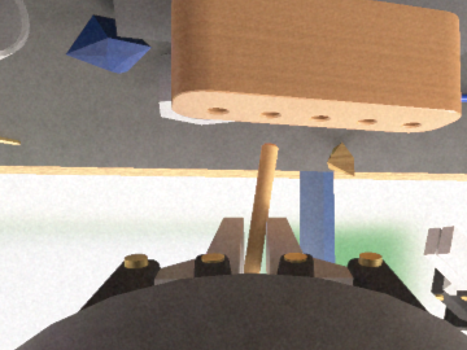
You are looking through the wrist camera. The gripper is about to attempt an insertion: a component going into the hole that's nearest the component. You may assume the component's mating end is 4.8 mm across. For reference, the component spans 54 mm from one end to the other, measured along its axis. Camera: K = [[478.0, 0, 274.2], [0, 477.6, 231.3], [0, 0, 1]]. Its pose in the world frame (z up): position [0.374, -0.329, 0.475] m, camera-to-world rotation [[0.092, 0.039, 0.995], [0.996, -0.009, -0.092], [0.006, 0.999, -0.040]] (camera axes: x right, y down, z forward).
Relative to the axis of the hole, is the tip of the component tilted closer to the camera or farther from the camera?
Farther
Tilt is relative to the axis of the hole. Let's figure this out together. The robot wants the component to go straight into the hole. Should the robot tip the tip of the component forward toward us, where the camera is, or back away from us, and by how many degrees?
Forward toward us, 3 degrees.
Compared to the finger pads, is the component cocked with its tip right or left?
Right
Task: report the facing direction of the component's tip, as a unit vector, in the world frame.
[0.07, 0.14, -0.99]
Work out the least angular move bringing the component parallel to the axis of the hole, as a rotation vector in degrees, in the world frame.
[-8, 4, 0]
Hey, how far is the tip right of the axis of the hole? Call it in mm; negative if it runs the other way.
0
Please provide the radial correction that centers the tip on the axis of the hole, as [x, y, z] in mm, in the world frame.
[0.9, -0.1, 0.0]
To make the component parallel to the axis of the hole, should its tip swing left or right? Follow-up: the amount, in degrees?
8° left
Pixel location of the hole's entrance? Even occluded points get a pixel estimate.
(270, 115)
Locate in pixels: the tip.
(270, 144)
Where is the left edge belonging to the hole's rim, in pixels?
(260, 115)
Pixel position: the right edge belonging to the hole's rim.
(279, 115)
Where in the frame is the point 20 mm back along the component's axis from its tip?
(260, 213)
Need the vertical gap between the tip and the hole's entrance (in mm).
9
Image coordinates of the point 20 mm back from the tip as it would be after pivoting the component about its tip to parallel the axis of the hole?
(270, 214)
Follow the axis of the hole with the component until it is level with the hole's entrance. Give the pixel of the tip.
(270, 114)
